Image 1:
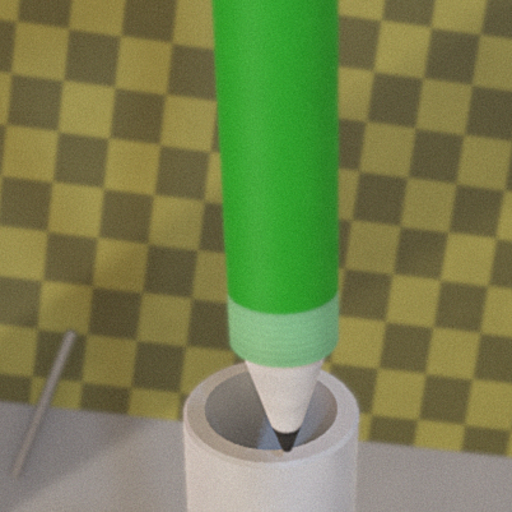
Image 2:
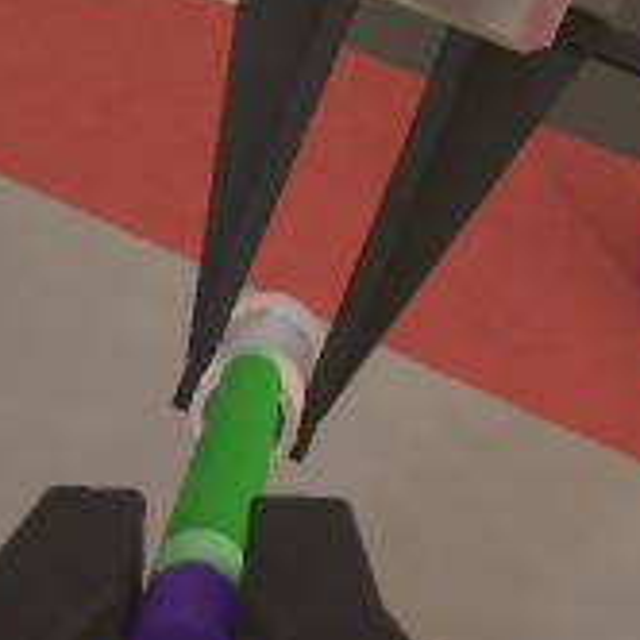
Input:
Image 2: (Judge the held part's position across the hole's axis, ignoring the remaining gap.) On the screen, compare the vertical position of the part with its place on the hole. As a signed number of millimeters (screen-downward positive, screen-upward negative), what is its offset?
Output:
-10 mm
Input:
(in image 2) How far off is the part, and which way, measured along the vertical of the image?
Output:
10 mm toward the top
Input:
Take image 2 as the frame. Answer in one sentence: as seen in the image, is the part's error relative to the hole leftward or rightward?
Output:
Its error is rightward.
